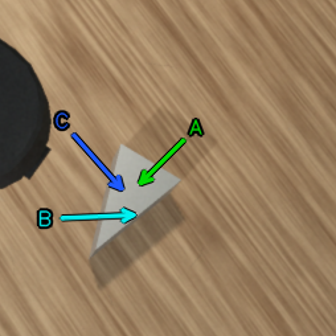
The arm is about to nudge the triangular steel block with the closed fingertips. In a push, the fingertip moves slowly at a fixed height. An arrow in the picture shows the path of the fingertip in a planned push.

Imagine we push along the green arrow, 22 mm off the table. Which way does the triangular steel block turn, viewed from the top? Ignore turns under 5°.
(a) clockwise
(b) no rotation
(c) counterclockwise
b
